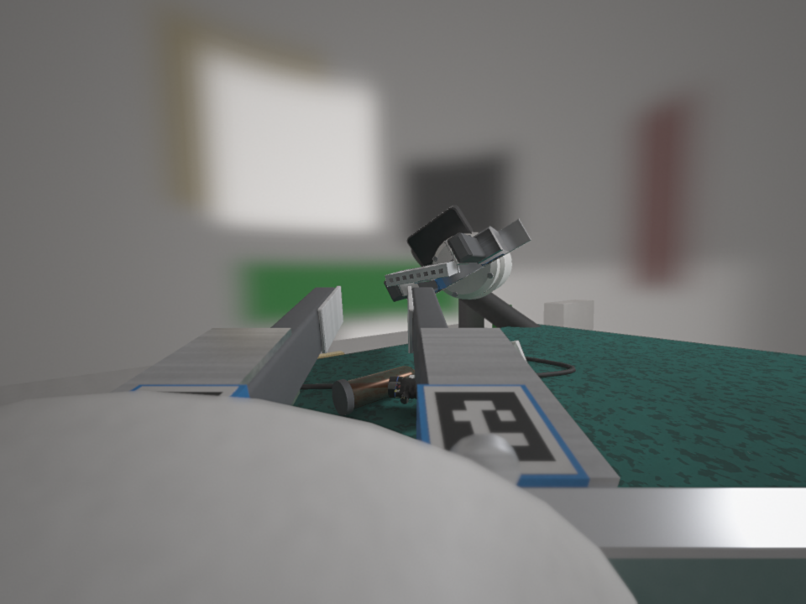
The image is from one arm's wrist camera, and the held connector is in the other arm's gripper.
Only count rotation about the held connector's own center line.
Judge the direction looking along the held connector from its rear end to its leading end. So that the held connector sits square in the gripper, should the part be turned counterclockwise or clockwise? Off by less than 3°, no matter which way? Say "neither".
clockwise
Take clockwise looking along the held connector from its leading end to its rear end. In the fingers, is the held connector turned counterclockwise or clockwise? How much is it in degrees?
19.7° clockwise
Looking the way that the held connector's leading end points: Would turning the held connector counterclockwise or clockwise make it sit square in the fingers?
clockwise
